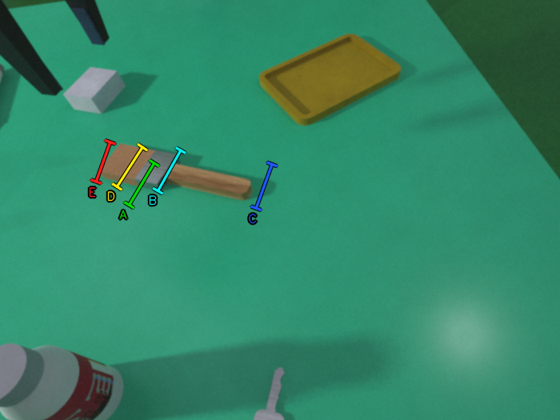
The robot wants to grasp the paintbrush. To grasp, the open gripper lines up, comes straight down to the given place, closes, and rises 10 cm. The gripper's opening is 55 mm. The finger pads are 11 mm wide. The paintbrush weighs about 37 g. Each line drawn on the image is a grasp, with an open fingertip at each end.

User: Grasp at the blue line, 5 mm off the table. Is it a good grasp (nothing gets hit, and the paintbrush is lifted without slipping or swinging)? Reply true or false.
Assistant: false
